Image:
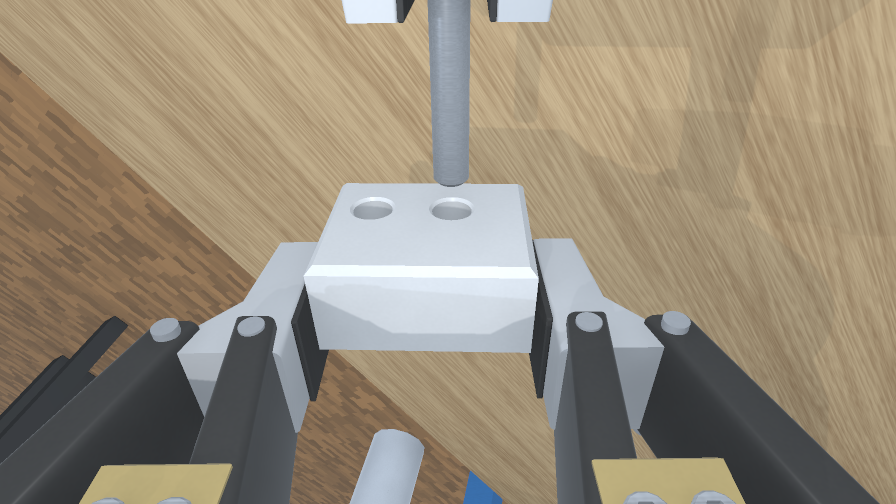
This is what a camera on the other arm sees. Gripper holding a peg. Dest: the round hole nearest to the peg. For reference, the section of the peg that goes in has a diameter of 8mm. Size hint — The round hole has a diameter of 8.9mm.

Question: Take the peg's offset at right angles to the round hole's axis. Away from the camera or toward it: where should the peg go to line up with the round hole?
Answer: Toward it
